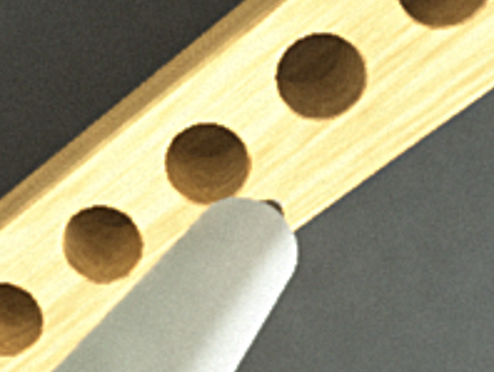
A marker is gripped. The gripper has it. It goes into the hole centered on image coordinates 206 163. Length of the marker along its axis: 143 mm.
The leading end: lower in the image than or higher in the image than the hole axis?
Higher

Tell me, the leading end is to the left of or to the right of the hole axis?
Right

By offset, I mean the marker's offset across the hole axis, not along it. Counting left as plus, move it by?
13.4 mm

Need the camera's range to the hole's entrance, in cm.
25.0 cm

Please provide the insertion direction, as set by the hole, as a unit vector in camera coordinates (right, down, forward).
[0.17, -0.26, 0.95]

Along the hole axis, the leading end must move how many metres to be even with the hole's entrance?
Can't tell exactly from nearly end-on: roughly 0.0260 to 0.0520 m. A look from the side would help.

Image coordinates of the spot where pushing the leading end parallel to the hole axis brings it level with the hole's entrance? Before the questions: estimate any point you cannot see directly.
(266, 156)

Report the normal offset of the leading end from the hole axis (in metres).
0.0136
